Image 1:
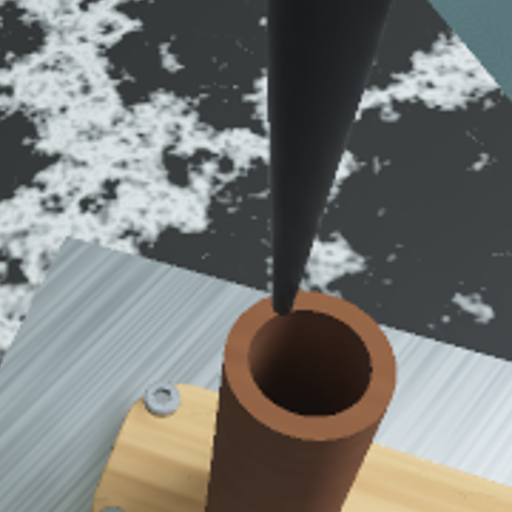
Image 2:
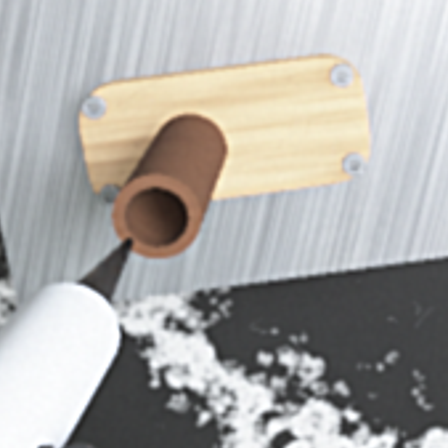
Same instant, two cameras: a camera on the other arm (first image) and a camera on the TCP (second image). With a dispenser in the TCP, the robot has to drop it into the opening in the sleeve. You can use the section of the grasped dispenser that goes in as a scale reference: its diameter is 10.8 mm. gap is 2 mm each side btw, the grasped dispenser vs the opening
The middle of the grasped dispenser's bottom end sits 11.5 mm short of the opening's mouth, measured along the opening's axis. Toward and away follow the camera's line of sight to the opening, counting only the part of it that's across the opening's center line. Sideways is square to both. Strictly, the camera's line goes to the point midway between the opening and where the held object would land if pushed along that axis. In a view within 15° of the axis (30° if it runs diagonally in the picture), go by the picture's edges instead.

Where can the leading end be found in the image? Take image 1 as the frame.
(282, 307)

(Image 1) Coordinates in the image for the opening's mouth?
(309, 361)

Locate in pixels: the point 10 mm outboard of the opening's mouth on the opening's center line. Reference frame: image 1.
(321, 318)

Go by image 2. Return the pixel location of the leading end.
(129, 242)

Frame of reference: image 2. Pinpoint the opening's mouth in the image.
(156, 217)

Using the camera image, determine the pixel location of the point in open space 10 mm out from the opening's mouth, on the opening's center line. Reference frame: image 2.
(149, 232)

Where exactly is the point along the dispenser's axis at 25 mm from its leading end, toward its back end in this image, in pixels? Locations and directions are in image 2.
(100, 283)

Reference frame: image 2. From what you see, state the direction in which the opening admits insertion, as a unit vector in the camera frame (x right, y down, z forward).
[-0.07, -0.22, 0.97]

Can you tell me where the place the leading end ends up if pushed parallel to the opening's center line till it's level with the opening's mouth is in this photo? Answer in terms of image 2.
(138, 224)

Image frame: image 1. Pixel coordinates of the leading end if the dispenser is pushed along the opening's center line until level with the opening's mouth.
(271, 357)

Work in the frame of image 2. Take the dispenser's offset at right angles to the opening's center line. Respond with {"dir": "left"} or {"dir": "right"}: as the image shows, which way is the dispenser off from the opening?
{"dir": "left"}

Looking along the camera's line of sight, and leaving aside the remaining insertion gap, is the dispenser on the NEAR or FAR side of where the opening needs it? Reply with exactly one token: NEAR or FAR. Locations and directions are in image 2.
FAR

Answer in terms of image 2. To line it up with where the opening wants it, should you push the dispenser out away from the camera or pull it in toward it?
Pull in
